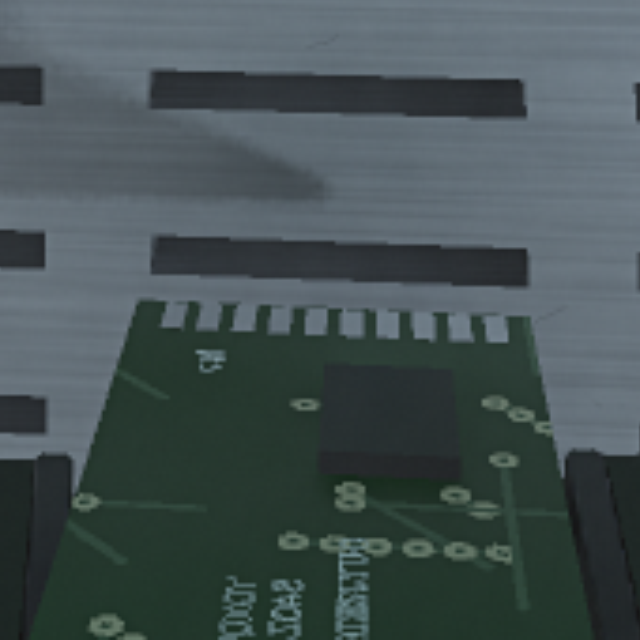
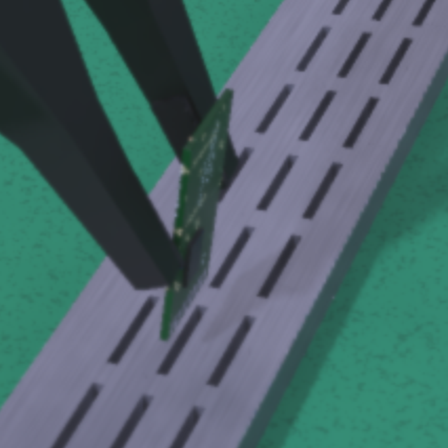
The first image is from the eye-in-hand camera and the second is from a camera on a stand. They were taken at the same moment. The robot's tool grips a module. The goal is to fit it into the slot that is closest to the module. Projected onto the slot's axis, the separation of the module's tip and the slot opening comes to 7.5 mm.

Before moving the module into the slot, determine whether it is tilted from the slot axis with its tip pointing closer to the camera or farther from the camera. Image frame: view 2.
farther
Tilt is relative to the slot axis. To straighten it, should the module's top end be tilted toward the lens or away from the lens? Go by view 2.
Away from the lens, 2 degrees.
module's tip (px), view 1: (332, 321)
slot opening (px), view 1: (337, 261)
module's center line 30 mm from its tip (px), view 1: (314, 618)
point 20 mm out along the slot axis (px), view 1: (333, 461)
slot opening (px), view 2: (182, 339)
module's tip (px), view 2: (183, 308)
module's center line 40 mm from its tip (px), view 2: (207, 133)
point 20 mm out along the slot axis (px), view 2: (180, 255)
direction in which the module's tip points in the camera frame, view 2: [-0.05, 0.77, 0.63]
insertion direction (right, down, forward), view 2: [0.07, 0.80, 0.60]
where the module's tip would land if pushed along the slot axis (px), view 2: (184, 339)
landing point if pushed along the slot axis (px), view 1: (333, 256)
